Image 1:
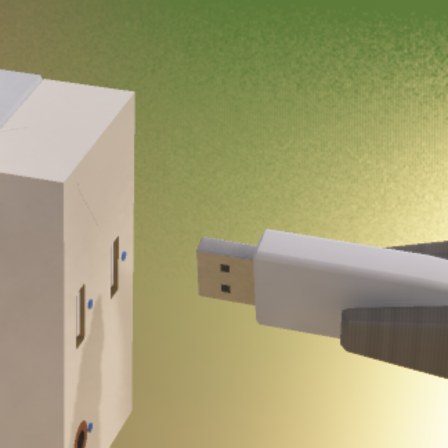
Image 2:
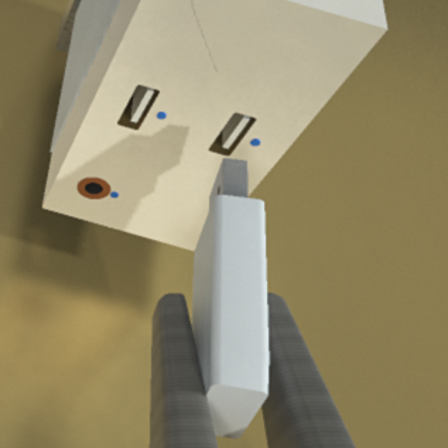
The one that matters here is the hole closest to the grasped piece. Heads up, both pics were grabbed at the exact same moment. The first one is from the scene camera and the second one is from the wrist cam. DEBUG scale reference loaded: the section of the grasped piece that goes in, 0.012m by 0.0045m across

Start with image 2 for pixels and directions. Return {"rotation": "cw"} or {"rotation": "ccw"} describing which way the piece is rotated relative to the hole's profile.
{"rotation": "ccw"}
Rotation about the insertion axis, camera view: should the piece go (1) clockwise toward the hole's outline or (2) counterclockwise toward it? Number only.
1
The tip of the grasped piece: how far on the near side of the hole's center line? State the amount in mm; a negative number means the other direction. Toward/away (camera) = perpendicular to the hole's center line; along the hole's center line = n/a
+7
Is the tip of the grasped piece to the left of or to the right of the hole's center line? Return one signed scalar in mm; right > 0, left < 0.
-1
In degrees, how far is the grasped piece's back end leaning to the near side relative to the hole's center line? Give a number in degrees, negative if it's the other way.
0
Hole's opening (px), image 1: (114, 267)
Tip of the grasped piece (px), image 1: (200, 266)
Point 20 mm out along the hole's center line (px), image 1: (210, 284)
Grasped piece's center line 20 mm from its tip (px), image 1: (300, 283)
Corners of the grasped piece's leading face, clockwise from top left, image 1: (202, 235), (204, 281), (198, 296), (195, 250)
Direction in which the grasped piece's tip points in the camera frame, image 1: [-0.91, -0.13, 0.40]
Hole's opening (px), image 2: (231, 135)
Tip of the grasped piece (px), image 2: (227, 179)
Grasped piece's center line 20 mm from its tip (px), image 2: (227, 261)
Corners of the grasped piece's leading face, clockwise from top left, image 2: (223, 156), (247, 159), (231, 200), (208, 197)
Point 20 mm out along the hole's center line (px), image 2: (231, 206)
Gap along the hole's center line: 19 mm
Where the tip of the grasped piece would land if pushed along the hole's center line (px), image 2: (228, 112)
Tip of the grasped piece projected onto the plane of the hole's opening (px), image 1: (108, 250)
